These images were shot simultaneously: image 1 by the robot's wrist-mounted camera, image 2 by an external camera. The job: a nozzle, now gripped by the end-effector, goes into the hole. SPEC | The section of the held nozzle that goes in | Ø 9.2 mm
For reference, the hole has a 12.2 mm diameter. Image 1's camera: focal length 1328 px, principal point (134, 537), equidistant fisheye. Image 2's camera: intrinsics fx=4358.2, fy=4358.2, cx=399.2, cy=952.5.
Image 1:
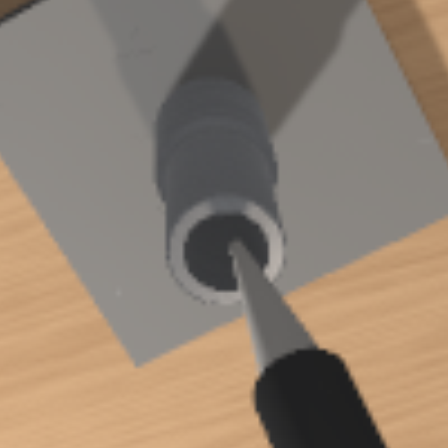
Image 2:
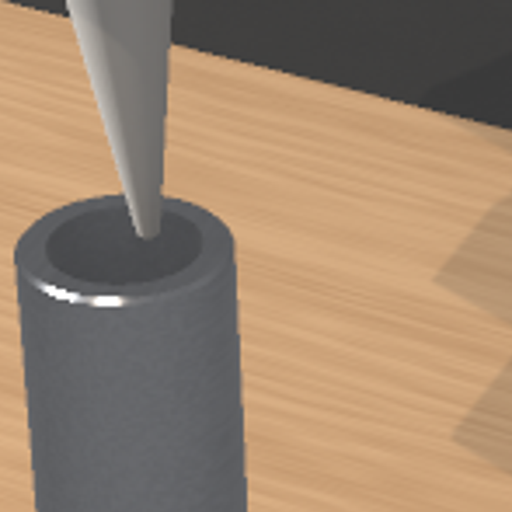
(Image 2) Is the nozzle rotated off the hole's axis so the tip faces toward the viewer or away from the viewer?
Away
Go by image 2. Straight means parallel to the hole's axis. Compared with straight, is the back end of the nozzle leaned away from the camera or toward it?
Toward the camera
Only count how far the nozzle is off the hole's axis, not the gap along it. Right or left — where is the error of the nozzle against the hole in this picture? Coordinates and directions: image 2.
Right
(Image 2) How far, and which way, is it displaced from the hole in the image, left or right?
1.9 mm right
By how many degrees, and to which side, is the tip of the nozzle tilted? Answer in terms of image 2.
2.5° to the right
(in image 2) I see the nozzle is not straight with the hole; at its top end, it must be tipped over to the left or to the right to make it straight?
It must be tipped to the right.
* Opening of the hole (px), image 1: (226, 252)
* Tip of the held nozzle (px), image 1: (236, 246)
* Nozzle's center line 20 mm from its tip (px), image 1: (275, 331)
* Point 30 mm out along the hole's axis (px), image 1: (238, 346)
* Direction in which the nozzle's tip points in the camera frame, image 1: [-0.20, -0.71, 0.68]
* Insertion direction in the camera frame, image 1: [0.01, -0.57, 0.82]
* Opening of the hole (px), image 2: (124, 244)
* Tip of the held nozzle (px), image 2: (148, 229)
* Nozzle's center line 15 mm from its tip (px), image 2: (130, 86)
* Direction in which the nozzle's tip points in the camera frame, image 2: [0.04, 0.57, 0.82]
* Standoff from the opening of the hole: 1.3 mm
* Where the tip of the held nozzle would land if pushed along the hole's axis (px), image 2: (149, 244)
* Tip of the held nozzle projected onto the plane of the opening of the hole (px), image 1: (235, 242)
